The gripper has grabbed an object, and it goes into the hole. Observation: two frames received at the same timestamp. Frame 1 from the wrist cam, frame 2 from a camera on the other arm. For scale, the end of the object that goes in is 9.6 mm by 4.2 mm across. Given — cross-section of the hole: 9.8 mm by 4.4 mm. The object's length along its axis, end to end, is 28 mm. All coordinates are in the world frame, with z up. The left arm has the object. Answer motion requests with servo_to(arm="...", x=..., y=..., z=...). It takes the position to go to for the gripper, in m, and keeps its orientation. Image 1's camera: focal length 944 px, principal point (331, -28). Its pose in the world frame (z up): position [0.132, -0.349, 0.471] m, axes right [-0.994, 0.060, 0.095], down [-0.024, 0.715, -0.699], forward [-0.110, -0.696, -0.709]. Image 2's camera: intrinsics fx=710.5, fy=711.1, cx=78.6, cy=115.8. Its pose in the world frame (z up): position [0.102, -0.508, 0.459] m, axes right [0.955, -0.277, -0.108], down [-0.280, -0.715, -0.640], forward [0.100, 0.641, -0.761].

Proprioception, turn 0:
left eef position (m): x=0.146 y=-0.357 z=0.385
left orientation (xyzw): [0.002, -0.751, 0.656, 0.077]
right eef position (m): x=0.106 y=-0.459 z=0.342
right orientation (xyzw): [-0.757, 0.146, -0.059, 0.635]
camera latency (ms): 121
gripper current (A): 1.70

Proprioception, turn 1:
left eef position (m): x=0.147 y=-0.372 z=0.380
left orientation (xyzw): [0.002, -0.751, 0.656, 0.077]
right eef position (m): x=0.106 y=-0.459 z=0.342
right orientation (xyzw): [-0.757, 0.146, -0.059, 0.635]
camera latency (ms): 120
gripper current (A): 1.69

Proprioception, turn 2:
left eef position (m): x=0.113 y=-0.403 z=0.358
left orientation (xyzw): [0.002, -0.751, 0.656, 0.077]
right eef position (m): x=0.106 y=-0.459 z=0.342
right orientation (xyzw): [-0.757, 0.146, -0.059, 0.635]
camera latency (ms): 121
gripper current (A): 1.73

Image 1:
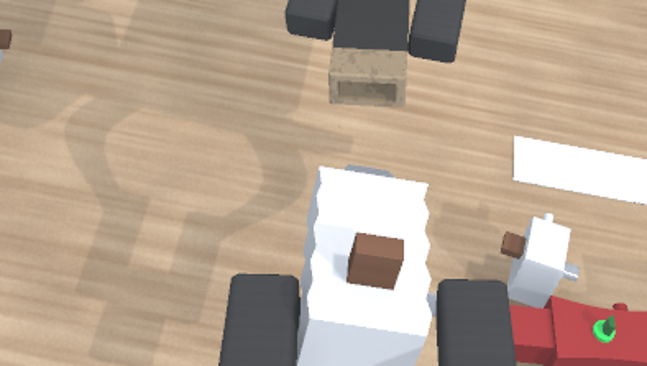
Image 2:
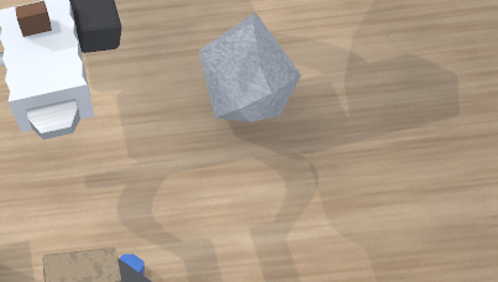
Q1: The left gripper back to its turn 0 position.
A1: servo_to(arm="left", x=0.146, y=-0.357, z=0.385)
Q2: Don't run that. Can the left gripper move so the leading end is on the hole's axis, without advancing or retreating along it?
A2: servo_to(arm="left", x=0.114, y=-0.402, z=0.352)
